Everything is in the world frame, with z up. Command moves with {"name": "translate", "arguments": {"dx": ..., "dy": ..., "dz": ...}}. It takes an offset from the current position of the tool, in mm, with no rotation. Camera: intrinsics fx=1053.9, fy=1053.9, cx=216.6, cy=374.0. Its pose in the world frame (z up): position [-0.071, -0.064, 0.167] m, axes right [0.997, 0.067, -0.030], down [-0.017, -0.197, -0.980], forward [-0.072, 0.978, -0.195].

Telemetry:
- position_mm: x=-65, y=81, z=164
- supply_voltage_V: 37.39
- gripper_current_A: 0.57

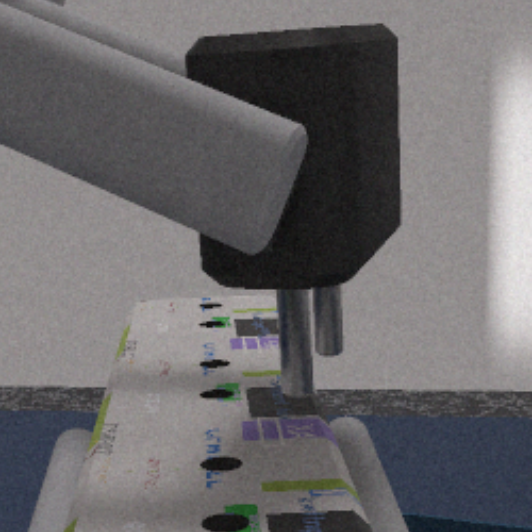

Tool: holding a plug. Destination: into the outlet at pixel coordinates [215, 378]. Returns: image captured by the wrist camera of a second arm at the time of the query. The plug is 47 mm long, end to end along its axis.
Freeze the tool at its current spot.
{"name": "translate", "arguments": {"dx": 0, "dy": 0, "dz": 0}}
